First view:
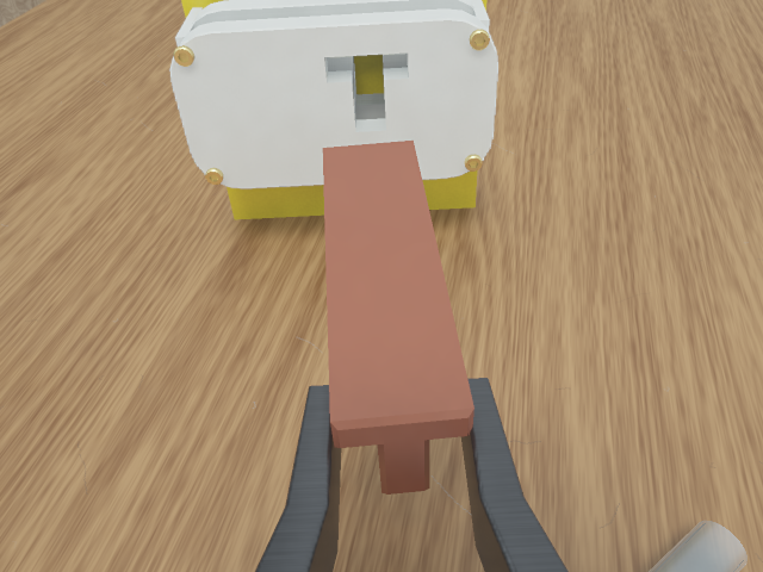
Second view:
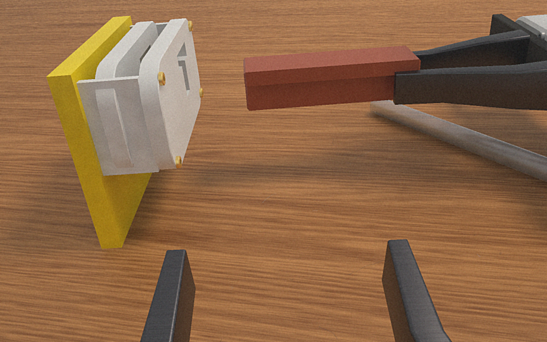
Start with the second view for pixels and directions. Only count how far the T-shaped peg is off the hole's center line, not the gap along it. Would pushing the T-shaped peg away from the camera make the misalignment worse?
Yes
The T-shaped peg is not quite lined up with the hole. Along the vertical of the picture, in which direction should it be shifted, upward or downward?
Upward
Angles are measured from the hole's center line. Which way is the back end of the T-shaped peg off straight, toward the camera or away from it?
Away from the camera, by 4°.
